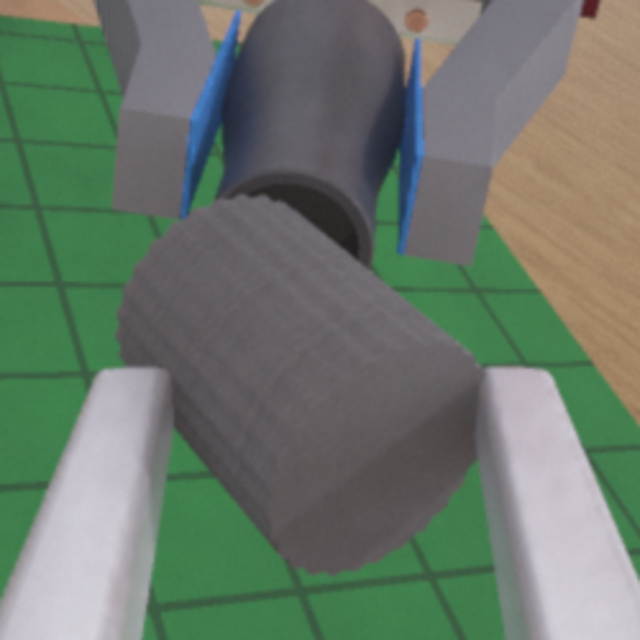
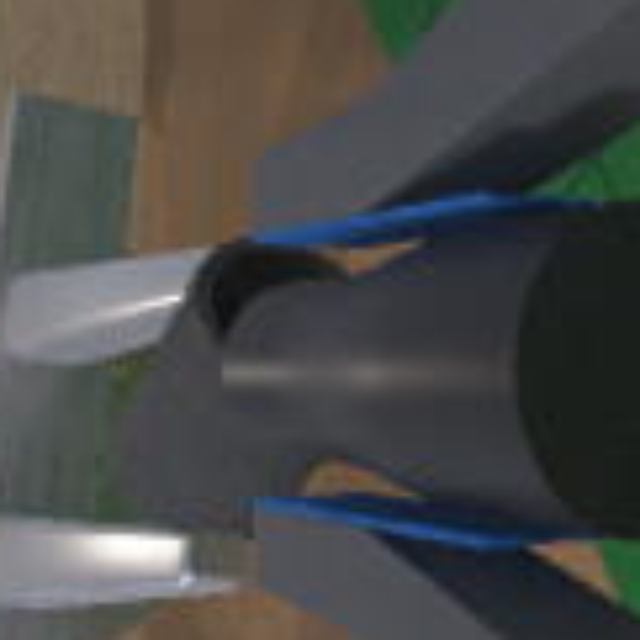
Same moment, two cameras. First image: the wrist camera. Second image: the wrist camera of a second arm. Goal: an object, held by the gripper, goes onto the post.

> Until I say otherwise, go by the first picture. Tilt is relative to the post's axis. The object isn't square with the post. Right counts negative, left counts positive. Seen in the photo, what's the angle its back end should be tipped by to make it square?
38°

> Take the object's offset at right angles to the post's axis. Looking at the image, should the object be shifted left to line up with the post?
No

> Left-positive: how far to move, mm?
-6.0 mm

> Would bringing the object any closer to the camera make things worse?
No
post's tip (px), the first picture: (289, 246)
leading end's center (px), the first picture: (220, 298)
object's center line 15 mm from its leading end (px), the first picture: (296, 373)
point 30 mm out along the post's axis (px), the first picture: (258, 410)
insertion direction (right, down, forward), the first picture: [0.06, -0.41, 0.91]
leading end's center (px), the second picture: (294, 315)
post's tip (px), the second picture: (300, 370)
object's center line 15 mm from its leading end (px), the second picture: (246, 394)
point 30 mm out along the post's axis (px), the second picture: (190, 370)
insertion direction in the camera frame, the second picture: [0.49, 0.00, -0.87]
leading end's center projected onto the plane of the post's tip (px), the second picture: (326, 313)
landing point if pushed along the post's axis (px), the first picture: (230, 263)

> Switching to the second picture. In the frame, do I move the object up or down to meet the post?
down

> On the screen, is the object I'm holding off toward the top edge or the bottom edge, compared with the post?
top

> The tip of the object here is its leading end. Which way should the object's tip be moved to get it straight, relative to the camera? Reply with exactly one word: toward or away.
toward

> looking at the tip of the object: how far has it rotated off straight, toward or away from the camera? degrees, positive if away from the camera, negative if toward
+4°

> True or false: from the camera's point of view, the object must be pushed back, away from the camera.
False
